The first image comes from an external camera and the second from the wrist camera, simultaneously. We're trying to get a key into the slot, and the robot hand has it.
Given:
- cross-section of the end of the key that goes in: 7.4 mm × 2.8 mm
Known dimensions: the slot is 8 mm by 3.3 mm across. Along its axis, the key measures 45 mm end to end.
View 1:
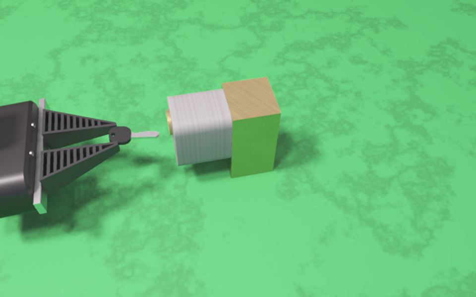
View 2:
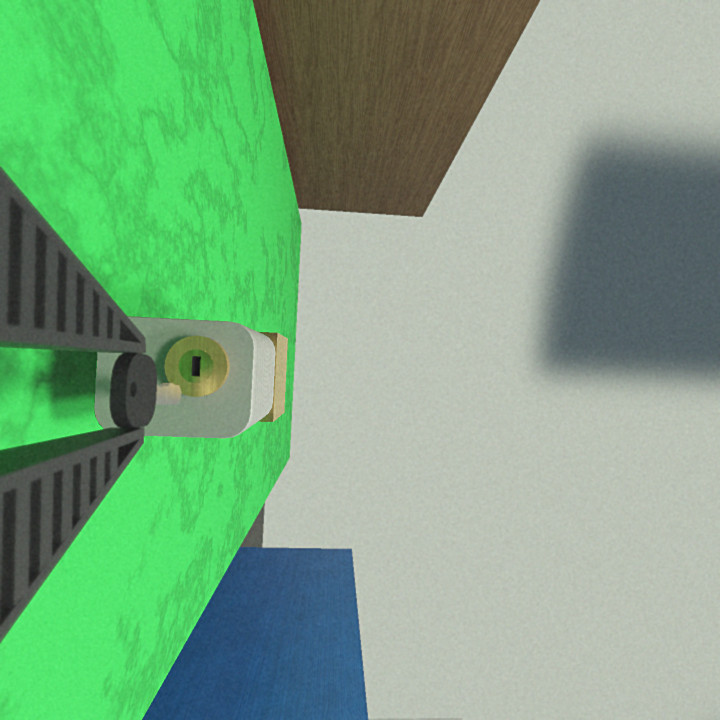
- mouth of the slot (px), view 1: (167, 122)
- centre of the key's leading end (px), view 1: (159, 134)
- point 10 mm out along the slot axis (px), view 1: (157, 124)
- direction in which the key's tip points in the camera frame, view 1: [0.99, -0.03, 0.16]
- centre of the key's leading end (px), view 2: (177, 394)
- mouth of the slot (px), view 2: (196, 366)
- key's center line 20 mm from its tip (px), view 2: (156, 392)
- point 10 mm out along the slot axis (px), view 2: (186, 366)
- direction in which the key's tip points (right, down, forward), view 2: [-0.14, 0.12, 0.98]
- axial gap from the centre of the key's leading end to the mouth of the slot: 10 mm
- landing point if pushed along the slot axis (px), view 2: (187, 392)
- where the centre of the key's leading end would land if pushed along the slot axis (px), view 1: (169, 132)

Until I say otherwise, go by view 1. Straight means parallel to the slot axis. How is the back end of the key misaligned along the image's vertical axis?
Tilted up

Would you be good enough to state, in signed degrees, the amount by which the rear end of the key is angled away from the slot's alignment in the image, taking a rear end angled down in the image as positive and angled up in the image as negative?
-7°

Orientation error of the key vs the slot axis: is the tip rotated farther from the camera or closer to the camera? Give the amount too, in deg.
1° closer

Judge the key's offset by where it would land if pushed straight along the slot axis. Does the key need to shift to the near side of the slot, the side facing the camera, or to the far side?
far
